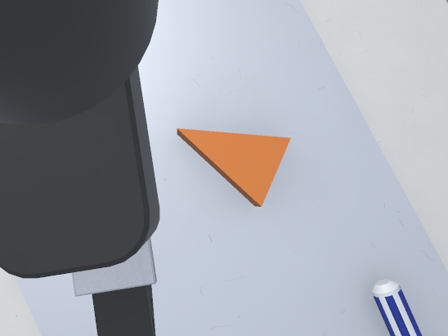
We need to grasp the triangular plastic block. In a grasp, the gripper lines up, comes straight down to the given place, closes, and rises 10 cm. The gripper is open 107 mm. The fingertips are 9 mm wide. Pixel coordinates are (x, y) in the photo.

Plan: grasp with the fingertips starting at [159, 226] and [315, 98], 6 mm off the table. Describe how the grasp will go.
It's held firmly, and lifts cleanly.
